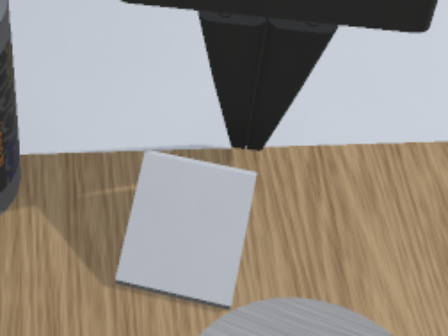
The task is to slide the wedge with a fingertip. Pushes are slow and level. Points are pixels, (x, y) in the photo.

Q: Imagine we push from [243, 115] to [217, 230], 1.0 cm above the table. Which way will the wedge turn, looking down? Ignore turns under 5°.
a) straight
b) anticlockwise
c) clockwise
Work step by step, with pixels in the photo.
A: In the photo, it goes mostly down.
The center of mass is at [189, 220].
The push's line passes right of the center of mass.
Pushing down, right of the center of mass, turns it clockwise.
Answer: c
